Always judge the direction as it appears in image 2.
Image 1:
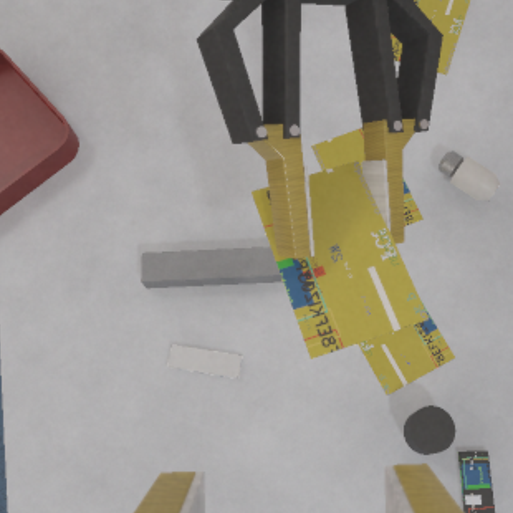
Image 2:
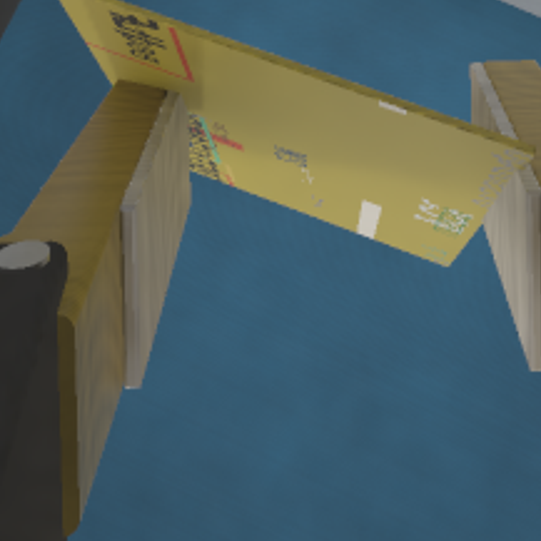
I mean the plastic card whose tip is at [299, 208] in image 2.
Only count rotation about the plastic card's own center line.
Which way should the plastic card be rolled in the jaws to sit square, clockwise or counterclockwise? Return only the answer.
Counterclockwise
